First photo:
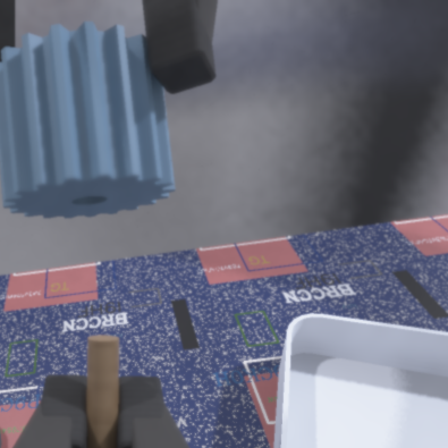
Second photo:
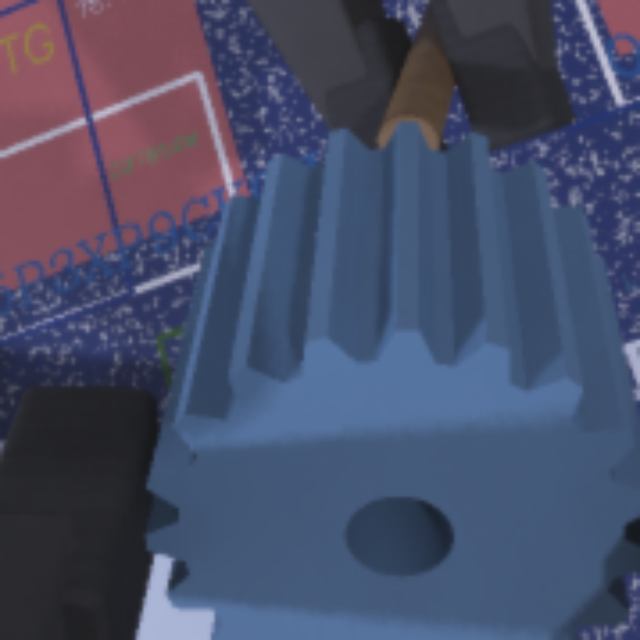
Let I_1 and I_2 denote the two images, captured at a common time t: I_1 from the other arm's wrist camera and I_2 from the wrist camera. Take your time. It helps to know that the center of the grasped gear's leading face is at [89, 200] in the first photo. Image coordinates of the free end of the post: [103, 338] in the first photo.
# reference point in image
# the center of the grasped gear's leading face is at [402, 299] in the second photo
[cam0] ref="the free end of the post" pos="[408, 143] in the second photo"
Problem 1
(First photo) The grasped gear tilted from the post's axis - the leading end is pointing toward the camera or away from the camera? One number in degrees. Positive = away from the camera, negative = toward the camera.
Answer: -6

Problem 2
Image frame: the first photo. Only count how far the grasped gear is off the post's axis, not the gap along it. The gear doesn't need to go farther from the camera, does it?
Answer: No, it doesn't.

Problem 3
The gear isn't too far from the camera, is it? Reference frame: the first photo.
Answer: Yes, it is.

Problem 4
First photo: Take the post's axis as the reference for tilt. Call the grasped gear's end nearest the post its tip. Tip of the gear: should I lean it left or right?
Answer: Left.

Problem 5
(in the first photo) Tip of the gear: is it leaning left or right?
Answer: Right.

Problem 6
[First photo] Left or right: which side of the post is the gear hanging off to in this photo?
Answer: left
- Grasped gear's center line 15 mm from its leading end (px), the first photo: [80, 113]
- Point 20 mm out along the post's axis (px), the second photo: [366, 272]
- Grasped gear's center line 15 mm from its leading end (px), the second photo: [400, 452]
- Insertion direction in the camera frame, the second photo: [0.18, -0.41, 0.90]
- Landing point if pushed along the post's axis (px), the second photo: [443, 147]
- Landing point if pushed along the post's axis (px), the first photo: [87, 336]
